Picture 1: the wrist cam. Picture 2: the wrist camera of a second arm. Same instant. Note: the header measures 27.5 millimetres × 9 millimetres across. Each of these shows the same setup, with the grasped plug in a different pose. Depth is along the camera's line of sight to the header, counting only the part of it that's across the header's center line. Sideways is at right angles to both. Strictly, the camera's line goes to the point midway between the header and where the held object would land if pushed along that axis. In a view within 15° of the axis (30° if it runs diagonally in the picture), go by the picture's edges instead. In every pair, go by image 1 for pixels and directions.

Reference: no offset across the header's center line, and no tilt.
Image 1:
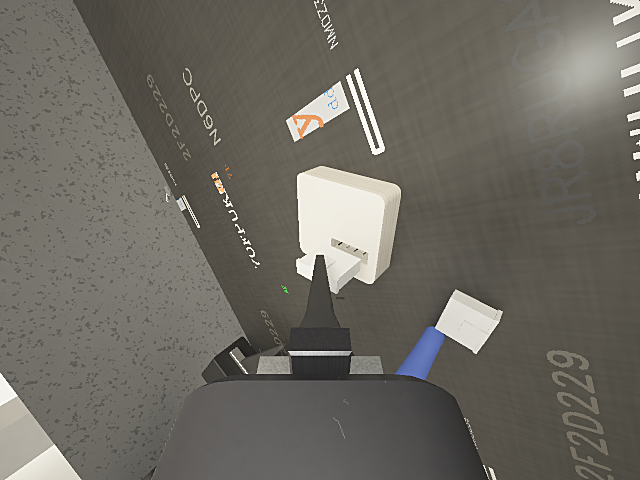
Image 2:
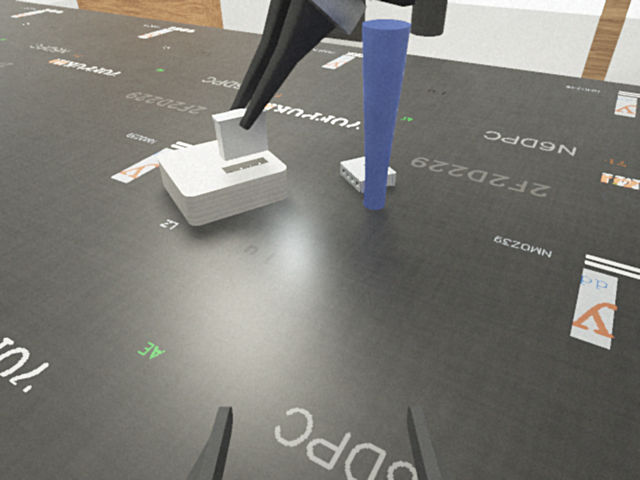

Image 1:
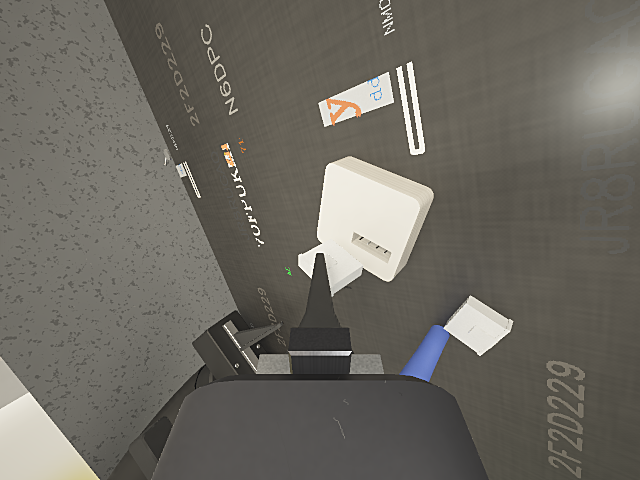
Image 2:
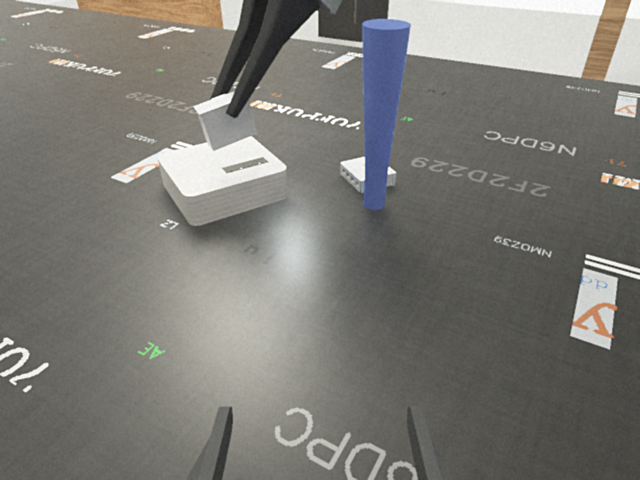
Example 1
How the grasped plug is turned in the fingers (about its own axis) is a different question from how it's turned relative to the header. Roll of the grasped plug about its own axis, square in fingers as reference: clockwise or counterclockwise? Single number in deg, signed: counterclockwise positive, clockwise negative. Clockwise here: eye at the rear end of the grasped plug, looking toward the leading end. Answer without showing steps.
-10
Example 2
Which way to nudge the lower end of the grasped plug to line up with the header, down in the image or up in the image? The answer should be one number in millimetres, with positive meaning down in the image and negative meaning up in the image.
5
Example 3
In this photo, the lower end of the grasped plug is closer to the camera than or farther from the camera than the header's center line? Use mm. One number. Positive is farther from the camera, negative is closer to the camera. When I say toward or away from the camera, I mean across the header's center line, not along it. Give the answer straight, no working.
3
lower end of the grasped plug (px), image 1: (346,256)
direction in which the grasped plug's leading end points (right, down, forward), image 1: [0.77, -0.41, 0.49]

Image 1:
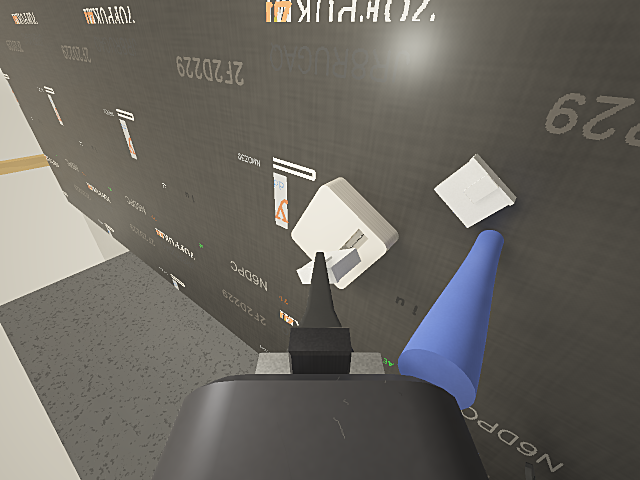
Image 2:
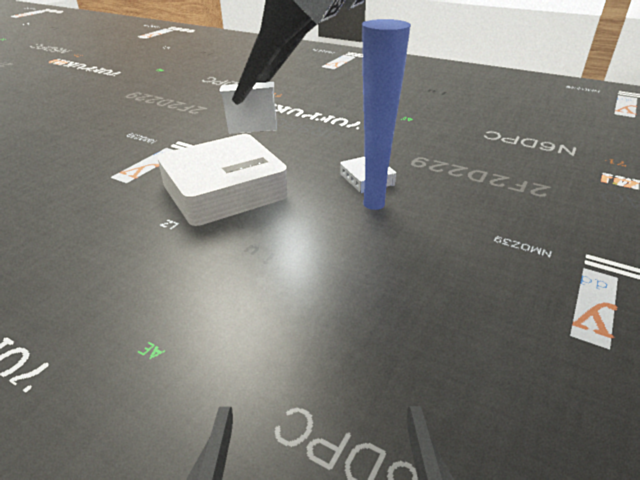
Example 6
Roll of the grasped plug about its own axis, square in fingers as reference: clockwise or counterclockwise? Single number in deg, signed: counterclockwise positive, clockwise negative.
30
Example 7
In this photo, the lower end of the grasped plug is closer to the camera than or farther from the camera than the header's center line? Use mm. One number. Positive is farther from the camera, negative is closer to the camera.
-7
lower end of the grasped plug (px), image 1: (341,256)
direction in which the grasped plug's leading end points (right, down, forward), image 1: [0.63, -0.41, 0.65]

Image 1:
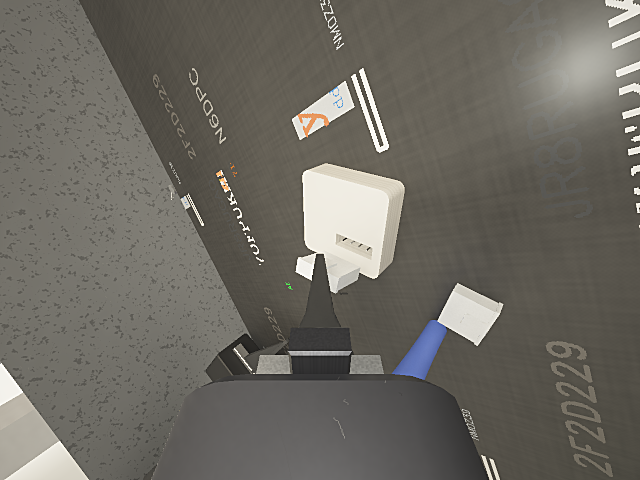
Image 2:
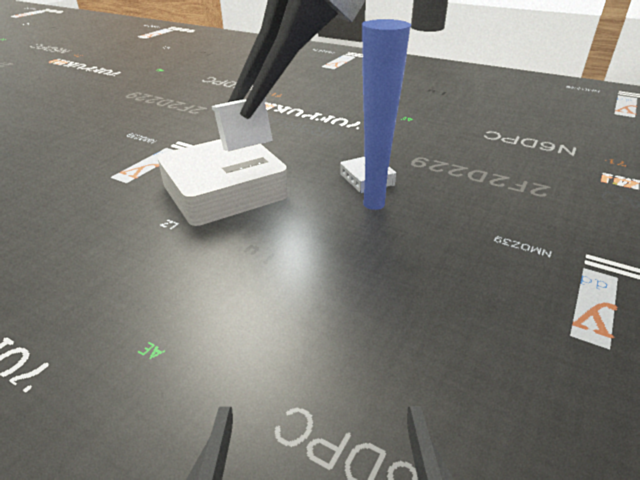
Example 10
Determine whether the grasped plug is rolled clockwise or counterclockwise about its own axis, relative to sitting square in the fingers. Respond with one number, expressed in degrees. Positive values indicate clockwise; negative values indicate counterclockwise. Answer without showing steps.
0
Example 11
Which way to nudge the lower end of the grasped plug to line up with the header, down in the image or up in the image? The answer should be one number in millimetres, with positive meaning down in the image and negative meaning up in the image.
-4
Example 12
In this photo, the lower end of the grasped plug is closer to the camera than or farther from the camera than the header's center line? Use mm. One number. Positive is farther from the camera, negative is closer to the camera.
4
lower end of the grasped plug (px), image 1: (340,264)
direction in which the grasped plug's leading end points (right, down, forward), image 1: [0.61, -0.16, 0.78]

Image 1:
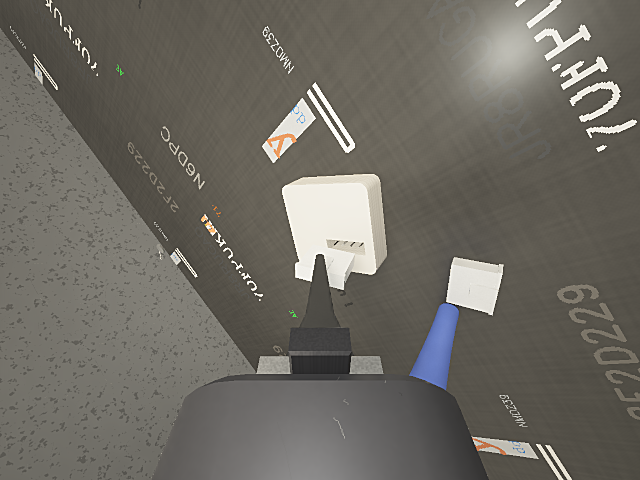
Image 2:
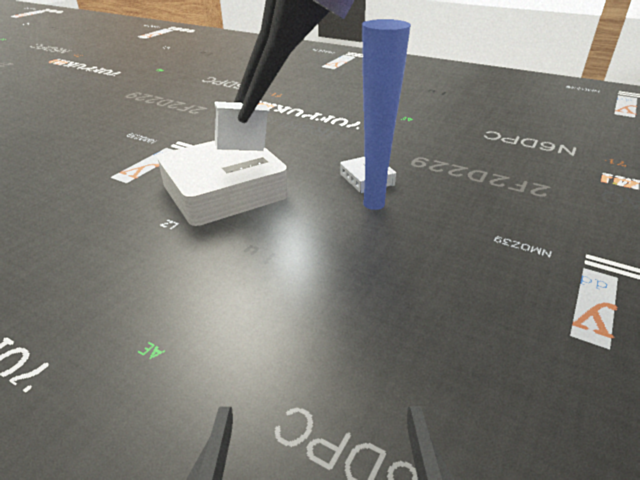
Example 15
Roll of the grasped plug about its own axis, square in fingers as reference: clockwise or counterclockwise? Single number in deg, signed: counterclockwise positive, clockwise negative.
0
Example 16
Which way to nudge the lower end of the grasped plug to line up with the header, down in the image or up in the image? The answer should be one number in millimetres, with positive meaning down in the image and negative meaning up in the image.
2
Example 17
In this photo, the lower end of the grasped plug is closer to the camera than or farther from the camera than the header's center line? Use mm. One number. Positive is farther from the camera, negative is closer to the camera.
1
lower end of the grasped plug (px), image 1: (333,254)
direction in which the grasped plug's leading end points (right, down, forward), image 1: [0.36, -0.46, 0.81]
